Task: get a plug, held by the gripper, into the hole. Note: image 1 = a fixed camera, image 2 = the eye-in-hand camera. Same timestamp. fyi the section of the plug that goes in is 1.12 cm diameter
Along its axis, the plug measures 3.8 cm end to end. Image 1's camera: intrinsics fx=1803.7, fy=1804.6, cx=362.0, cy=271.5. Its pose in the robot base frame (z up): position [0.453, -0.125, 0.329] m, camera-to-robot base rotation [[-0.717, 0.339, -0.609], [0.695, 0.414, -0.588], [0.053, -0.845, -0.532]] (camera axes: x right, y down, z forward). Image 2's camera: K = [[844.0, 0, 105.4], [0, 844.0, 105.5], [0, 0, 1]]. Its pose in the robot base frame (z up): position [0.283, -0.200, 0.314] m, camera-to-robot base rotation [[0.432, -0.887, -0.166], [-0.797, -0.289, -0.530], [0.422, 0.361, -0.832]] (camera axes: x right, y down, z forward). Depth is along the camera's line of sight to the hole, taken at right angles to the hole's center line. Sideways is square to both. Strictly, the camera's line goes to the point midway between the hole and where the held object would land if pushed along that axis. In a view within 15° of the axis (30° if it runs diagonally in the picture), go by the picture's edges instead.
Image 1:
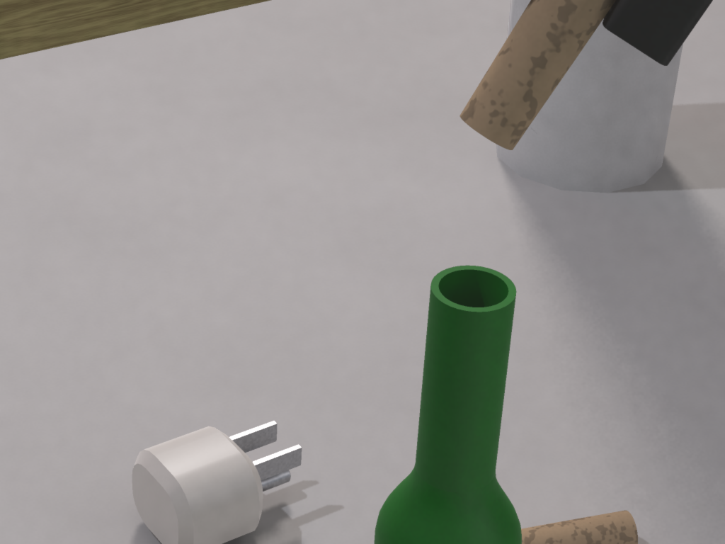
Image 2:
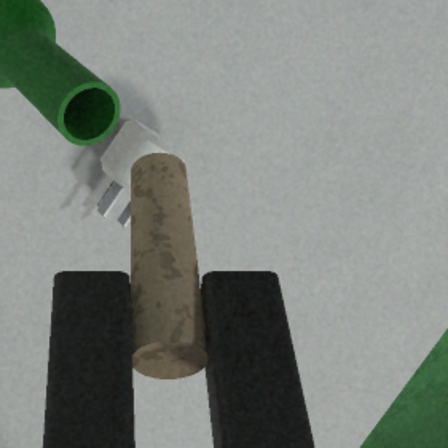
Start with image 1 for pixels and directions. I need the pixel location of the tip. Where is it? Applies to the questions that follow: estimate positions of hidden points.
[486, 132]

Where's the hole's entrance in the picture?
[473, 288]

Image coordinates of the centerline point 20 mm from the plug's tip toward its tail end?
[553, 29]

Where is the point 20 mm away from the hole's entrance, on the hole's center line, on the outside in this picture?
[483, 187]

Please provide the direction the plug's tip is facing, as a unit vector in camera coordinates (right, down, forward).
[-0.53, 0.81, 0.25]

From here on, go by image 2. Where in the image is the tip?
[158, 171]

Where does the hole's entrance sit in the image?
[89, 114]

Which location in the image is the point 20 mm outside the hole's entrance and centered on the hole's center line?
[130, 151]

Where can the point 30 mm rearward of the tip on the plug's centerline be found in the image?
[166, 312]

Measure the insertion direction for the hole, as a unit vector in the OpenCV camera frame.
[-0.42, -0.36, 0.83]

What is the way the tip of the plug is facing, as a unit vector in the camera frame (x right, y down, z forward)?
[0.00, -0.70, 0.71]

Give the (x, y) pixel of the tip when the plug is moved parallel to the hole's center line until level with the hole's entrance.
[91, 110]

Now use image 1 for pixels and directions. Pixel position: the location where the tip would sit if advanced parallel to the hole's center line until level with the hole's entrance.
[470, 290]

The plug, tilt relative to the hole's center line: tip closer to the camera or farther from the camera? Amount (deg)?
closer, 18°

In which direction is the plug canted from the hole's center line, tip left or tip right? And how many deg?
left, 27°

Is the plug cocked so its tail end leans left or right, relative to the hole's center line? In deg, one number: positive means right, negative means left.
27

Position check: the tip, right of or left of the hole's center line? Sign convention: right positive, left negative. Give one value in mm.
0

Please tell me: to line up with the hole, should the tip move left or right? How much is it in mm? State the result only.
0 mm

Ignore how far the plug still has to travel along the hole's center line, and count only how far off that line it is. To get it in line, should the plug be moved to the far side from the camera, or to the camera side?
To the far side from the camera, 1 mm.

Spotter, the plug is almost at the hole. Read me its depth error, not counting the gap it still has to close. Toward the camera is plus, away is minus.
+1 mm
